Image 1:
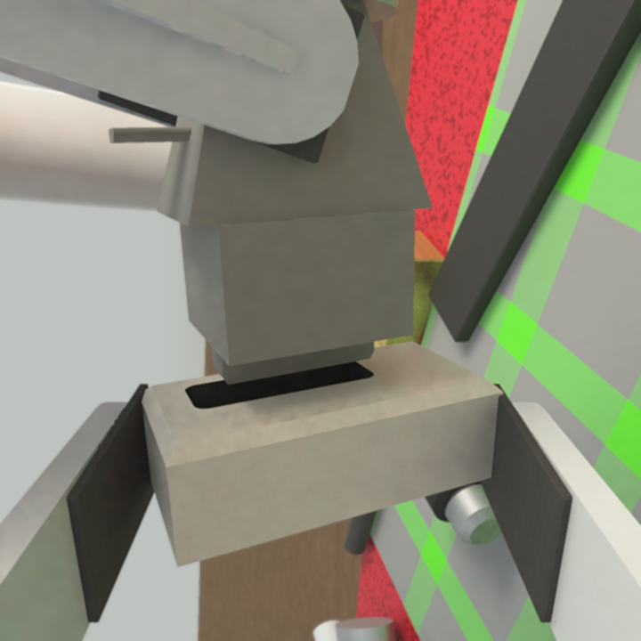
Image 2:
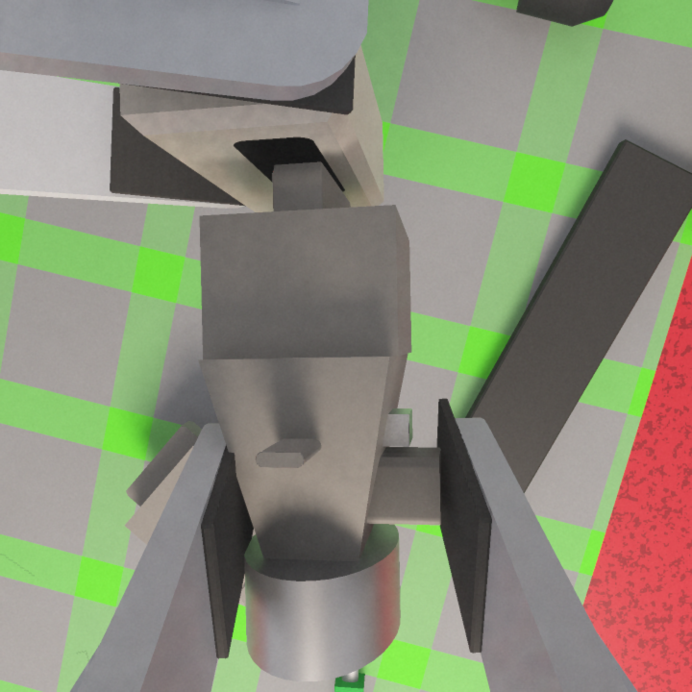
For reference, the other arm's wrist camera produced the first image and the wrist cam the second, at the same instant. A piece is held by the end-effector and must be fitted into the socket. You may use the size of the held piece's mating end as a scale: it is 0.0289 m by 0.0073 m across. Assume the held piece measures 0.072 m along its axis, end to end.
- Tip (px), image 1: (295, 364)
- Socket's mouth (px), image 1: (281, 381)
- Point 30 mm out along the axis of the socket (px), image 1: (273, 210)
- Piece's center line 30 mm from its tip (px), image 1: (288, 197)
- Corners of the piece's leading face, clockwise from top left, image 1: (217, 371), (354, 347), (371, 358), (228, 384)
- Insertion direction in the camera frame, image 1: [0.03, 0.96, 0.29]
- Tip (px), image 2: (316, 186)
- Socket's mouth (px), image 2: (296, 171)
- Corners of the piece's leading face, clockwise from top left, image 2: (274, 165), (321, 161), (350, 202), (313, 205)
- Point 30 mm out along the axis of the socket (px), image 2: (300, 358)
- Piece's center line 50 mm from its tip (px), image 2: (323, 487)
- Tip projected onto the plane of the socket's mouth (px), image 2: (316, 176)
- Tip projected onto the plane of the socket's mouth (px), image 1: (296, 373)
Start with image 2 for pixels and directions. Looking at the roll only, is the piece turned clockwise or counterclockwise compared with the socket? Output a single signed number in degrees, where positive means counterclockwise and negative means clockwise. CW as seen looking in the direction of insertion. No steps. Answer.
0
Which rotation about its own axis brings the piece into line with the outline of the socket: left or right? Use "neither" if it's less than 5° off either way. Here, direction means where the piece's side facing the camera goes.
neither
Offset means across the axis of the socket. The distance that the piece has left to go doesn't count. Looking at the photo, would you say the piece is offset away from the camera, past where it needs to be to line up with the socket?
Yes
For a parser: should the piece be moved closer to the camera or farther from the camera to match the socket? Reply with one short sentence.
It should be moved closer to the camera.
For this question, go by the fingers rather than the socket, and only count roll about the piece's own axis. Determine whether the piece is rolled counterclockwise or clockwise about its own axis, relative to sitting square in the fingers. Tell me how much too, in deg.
Counterclockwise, 9°
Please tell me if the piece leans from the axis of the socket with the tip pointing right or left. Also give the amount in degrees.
0°
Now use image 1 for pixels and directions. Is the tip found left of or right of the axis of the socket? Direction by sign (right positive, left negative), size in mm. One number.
2.7
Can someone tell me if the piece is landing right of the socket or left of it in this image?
It's landing right of it.
